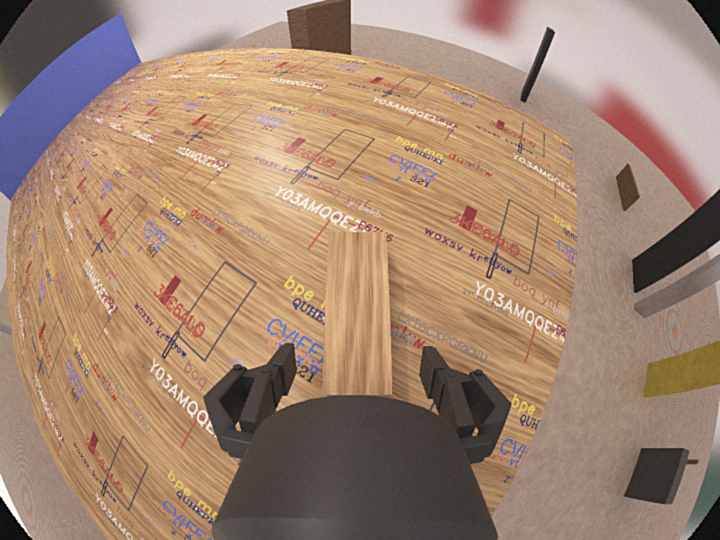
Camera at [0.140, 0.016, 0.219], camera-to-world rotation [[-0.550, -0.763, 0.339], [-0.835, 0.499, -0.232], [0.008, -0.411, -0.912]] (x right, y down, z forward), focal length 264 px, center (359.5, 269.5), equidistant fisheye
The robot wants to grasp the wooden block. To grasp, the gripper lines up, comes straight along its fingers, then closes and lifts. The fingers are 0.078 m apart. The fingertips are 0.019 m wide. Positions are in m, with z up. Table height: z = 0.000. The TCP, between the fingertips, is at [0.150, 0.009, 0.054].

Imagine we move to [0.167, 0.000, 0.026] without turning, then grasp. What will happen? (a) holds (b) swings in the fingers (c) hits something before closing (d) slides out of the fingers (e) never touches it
a

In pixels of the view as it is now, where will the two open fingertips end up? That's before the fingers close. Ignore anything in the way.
[303, 336] and [408, 339]

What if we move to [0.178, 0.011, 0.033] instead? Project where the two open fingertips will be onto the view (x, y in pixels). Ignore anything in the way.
[281, 329] and [389, 332]

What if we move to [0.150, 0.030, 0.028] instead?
[280, 375] and [388, 380]
